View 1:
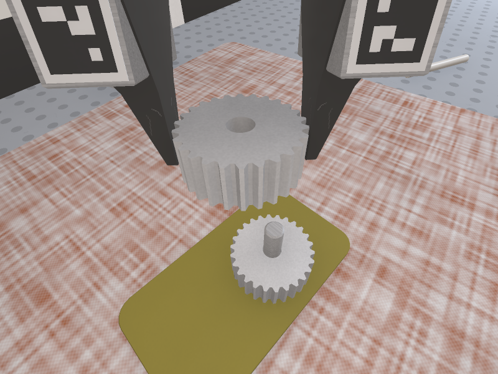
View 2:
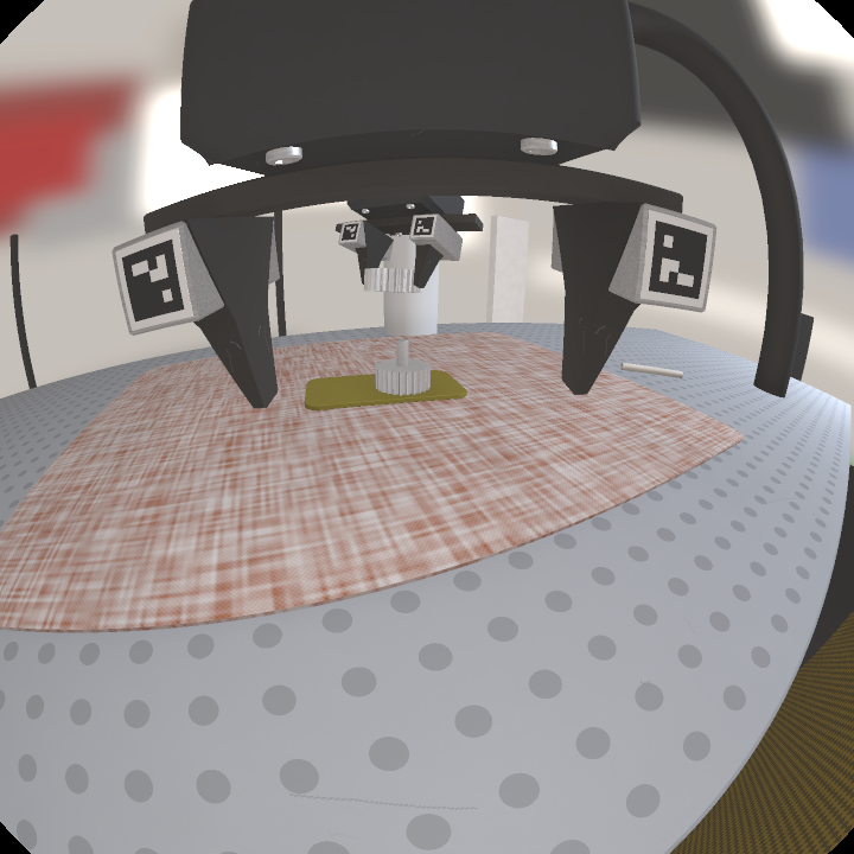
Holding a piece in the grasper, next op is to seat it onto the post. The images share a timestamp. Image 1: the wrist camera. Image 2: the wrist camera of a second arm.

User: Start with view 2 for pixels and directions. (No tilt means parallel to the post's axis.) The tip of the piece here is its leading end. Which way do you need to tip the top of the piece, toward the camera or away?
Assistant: toward

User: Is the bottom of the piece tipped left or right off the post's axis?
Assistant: left

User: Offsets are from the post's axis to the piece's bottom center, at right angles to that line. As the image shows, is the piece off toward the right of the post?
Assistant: No

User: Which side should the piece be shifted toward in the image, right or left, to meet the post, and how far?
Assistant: Right, 7.3 mm

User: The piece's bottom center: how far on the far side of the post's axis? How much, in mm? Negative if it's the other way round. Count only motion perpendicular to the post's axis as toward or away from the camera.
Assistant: +10.4

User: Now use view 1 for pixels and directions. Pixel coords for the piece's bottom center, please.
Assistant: (242, 165)

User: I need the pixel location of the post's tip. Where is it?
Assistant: (274, 228)

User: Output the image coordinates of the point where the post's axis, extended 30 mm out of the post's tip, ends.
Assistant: (280, 178)

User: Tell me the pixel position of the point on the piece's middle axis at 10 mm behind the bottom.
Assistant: (241, 139)

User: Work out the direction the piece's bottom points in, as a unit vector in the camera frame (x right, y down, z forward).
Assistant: [0.01, 0.71, 0.71]

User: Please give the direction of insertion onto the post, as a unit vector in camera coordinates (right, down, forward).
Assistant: [0.01, 0.65, 0.76]

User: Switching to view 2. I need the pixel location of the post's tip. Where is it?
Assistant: (402, 339)

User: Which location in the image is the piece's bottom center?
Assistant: (392, 291)

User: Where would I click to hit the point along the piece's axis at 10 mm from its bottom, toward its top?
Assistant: (392, 277)

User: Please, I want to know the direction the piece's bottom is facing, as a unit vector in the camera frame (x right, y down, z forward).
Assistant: [-0.06, 0.93, 0.37]

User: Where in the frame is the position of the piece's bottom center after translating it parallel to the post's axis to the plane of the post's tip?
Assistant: (392, 337)

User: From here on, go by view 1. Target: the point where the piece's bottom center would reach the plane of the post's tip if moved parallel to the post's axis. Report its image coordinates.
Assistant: (244, 219)

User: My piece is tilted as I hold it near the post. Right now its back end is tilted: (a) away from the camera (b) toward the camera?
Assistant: a

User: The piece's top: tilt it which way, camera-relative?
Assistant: Toward the camera.
